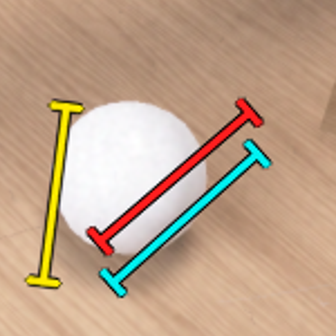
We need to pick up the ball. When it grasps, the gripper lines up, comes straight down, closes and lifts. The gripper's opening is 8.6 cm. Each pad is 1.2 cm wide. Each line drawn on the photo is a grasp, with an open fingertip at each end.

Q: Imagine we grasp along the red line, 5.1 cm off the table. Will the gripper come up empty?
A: Yes
